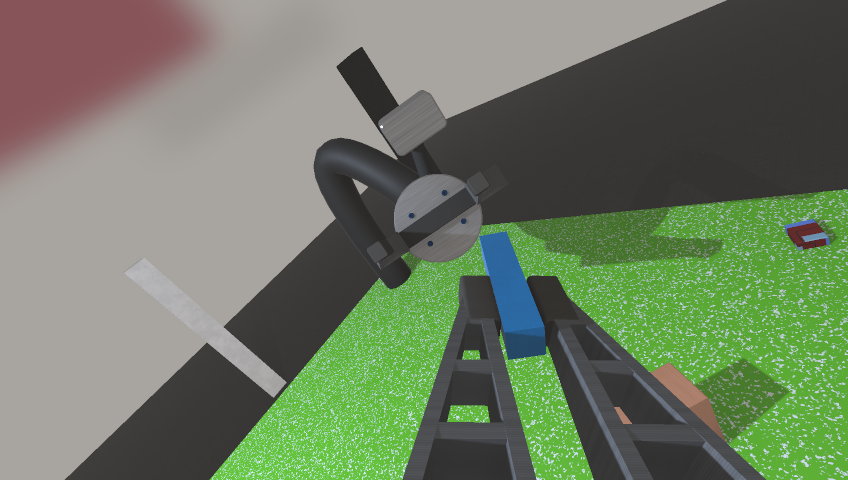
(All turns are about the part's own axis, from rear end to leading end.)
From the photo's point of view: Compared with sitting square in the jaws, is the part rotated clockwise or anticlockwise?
Anticlockwise
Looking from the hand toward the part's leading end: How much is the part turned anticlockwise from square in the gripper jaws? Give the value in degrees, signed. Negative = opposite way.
+12
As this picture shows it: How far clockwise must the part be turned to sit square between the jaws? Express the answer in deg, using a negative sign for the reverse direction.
+12
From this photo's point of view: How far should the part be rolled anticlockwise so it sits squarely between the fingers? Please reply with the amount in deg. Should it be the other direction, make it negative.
-12
